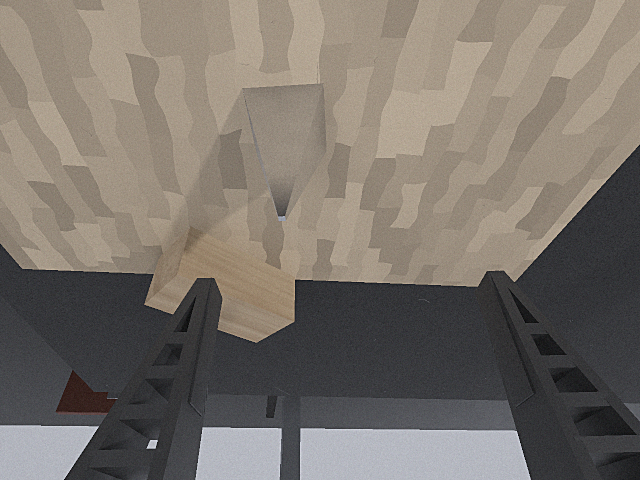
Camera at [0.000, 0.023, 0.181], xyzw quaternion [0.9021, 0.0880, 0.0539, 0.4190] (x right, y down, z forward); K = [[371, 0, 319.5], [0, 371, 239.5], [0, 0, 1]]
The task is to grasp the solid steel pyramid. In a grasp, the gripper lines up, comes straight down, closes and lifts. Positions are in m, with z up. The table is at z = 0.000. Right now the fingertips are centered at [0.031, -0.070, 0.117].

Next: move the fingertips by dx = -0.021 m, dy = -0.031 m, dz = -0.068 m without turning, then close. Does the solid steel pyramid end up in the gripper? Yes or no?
Yes
